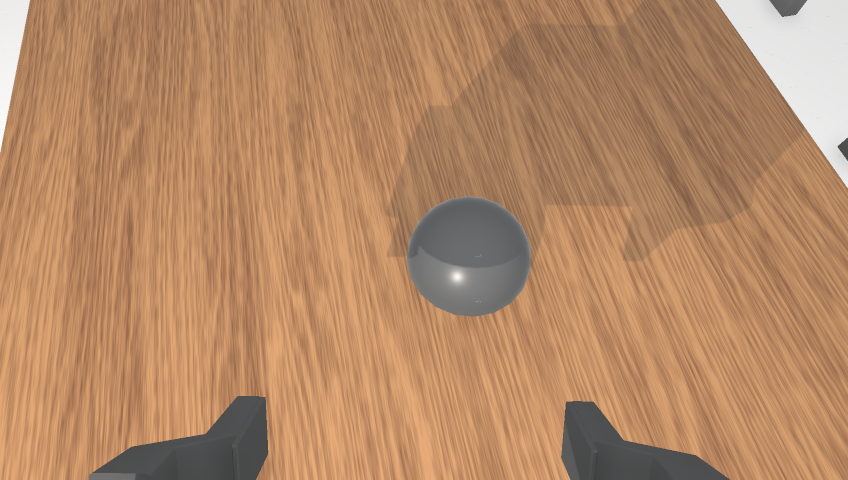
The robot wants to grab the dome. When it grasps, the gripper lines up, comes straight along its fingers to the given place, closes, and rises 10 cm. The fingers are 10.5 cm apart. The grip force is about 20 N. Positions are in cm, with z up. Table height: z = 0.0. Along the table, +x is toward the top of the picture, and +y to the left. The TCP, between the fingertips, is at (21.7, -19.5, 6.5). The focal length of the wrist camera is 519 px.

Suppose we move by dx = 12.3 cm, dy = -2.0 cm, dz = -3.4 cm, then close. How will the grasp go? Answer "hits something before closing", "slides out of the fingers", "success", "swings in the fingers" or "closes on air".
slides out of the fingers

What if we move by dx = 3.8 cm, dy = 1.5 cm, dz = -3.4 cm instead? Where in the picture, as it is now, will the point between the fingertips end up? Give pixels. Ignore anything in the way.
(381, 348)

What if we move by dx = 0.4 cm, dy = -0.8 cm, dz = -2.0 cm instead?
(435, 424)

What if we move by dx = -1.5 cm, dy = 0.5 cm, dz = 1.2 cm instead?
(399, 470)

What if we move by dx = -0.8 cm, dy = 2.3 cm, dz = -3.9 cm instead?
(359, 459)
